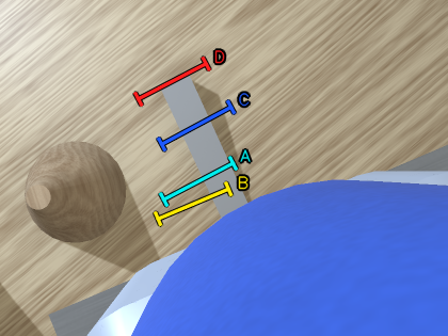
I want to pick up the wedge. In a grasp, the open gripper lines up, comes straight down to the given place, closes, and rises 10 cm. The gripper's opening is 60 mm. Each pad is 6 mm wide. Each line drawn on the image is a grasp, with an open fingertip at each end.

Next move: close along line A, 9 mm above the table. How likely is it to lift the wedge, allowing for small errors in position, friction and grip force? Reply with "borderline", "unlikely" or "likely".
unlikely
